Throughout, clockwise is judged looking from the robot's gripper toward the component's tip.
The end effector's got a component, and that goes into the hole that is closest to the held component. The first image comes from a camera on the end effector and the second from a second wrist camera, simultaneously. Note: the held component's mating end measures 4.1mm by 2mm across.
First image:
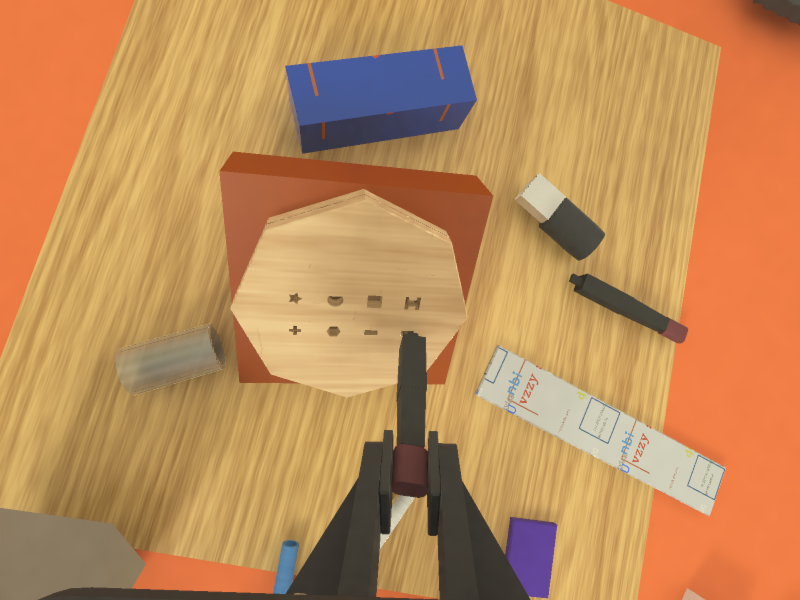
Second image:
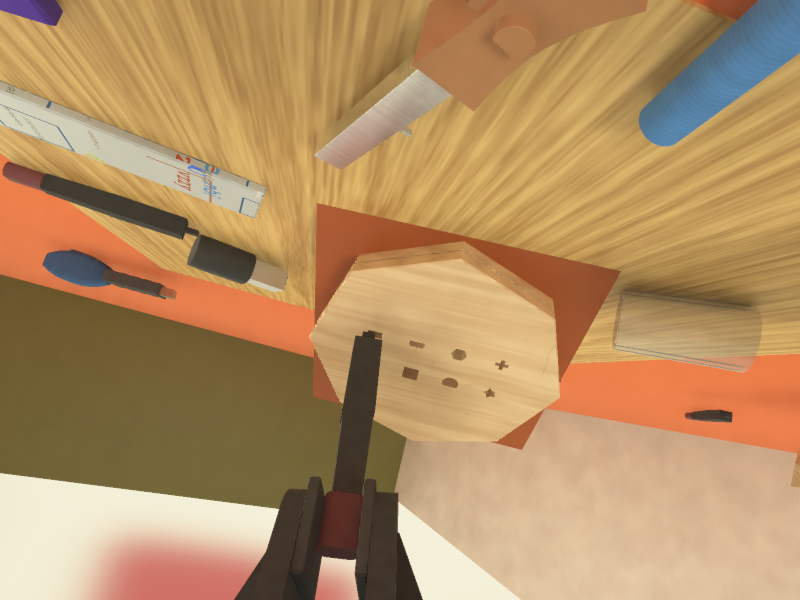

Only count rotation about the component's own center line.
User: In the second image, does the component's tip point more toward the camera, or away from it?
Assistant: away

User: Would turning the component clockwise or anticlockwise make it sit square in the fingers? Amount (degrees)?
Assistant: 11° anticlockwise
